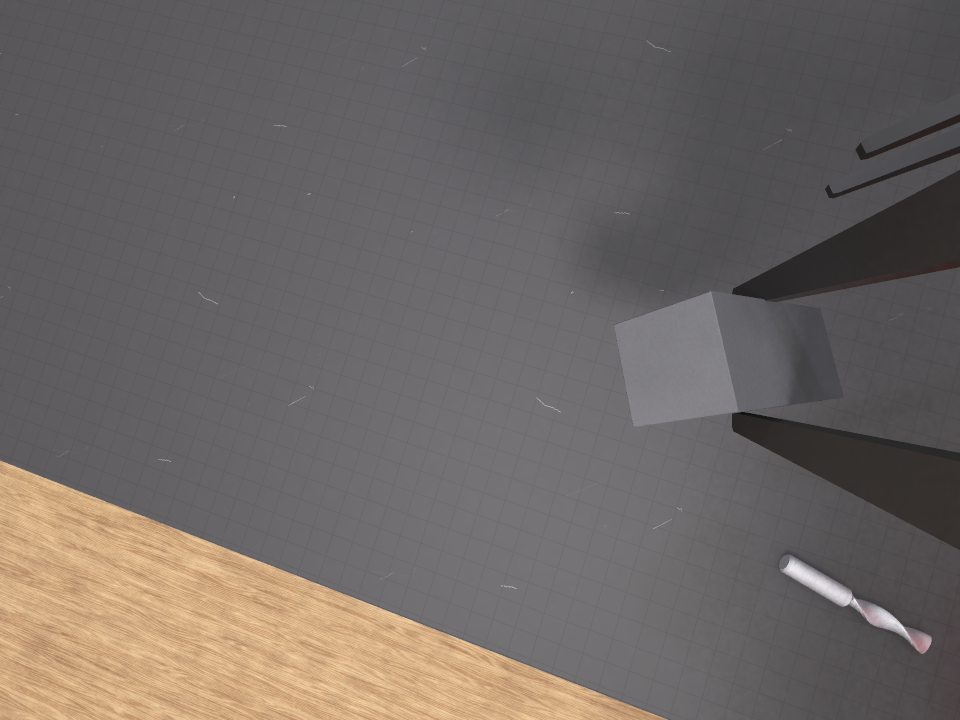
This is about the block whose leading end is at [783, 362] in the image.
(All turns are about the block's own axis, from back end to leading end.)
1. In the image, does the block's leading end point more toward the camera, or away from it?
Away
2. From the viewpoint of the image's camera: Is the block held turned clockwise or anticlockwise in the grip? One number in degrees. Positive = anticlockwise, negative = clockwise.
13
